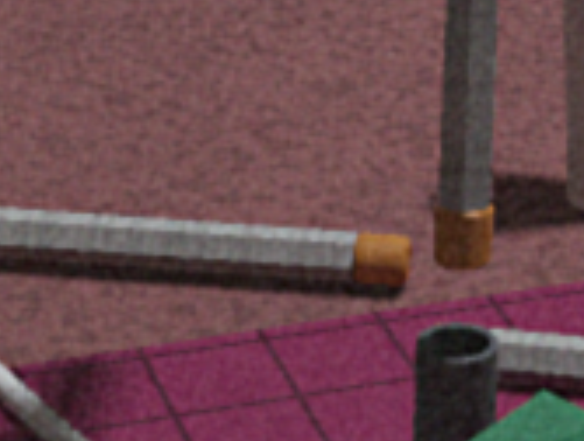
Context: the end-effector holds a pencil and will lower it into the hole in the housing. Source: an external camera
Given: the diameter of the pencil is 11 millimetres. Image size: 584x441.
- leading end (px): (461, 263)
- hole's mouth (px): (457, 342)
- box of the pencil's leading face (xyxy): [437, 255, 485, 271]
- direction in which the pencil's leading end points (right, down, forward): [-0.07, 0.97, 0.23]
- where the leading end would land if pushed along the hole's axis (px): (459, 343)
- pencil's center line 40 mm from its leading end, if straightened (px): (468, 68)

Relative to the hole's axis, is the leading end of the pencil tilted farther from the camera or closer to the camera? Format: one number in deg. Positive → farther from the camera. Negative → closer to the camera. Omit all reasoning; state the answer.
-6.9
